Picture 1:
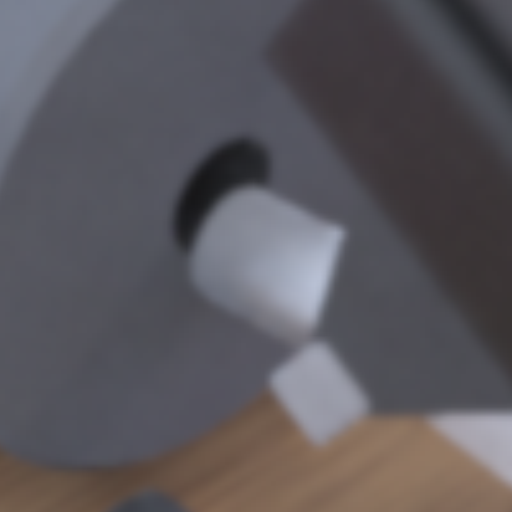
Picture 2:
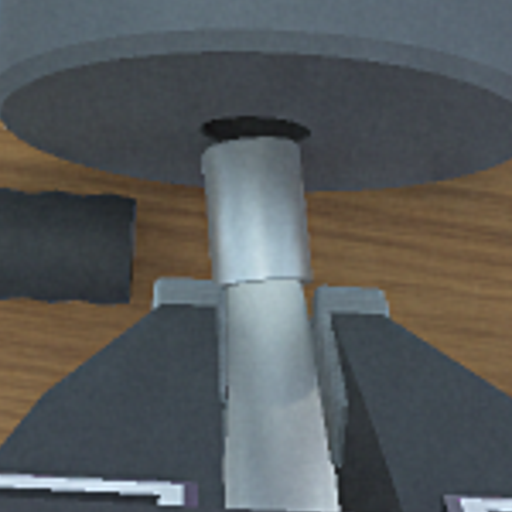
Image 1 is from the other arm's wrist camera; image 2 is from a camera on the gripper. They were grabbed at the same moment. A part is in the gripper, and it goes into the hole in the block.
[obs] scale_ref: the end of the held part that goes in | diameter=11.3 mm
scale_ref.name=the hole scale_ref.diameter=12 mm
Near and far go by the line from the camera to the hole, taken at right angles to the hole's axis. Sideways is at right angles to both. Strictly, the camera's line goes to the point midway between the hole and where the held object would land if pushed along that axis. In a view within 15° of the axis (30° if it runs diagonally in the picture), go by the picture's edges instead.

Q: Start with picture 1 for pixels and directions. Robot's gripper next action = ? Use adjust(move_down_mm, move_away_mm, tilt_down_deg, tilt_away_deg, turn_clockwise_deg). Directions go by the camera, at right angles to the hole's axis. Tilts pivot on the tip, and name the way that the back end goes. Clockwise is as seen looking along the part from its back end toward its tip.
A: adjust(-3.0, -3.5, 5, -5, 0)
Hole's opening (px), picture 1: (223, 197)
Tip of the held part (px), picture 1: (228, 240)
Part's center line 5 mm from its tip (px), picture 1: (269, 262)
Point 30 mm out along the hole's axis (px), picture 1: (473, 364)
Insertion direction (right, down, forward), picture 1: [-0.70, -0.46, 0.55]
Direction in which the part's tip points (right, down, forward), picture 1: [-0.78, -0.41, 0.47]
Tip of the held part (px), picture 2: (250, 148)
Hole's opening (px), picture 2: (254, 131)
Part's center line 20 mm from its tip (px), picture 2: (266, 321)
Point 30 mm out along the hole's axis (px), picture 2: (244, 402)
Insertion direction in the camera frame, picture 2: [0.05, -0.96, 0.28]
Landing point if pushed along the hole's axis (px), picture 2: (250, 141)
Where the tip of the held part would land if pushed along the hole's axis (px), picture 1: (222, 236)
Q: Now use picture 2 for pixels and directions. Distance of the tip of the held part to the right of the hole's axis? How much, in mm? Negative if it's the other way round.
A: -0.4
